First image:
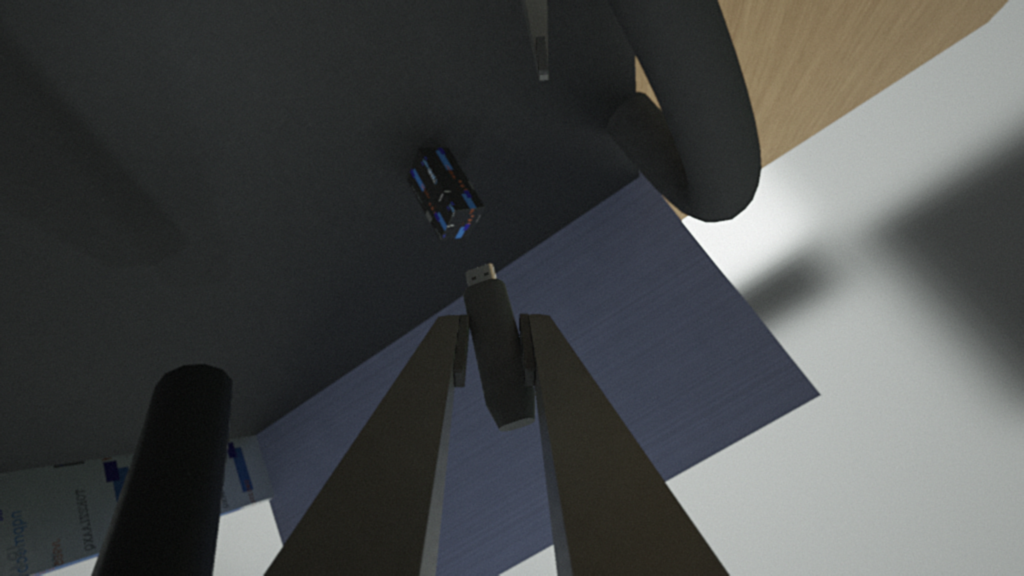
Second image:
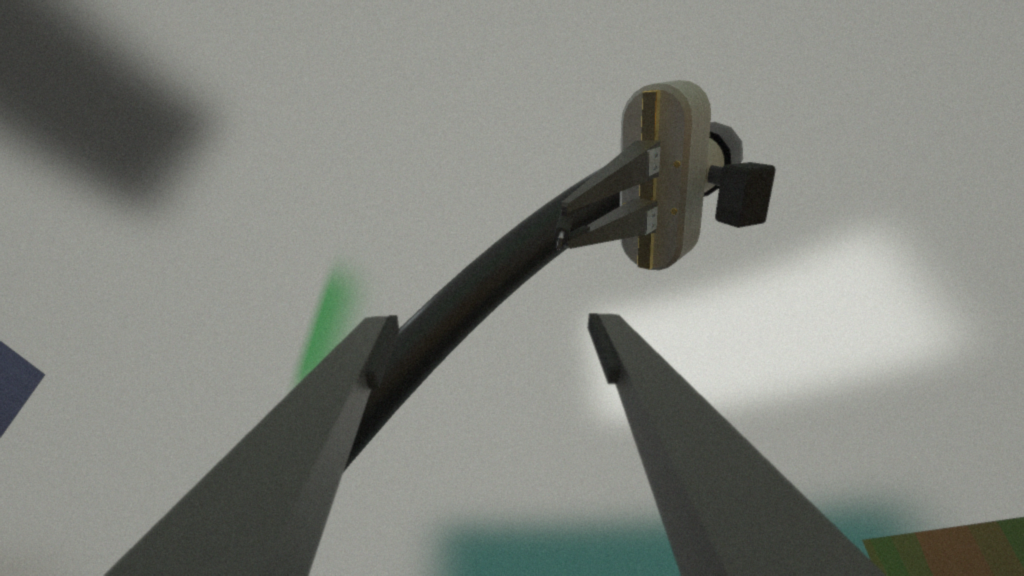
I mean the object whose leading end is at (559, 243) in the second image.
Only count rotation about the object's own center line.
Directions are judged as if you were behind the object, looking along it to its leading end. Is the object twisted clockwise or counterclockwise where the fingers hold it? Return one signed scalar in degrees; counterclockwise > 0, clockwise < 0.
+16

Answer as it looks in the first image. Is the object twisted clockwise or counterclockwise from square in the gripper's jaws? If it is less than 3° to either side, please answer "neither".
Counterclockwise

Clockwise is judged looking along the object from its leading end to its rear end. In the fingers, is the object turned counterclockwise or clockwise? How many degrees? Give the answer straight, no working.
Clockwise, 16°
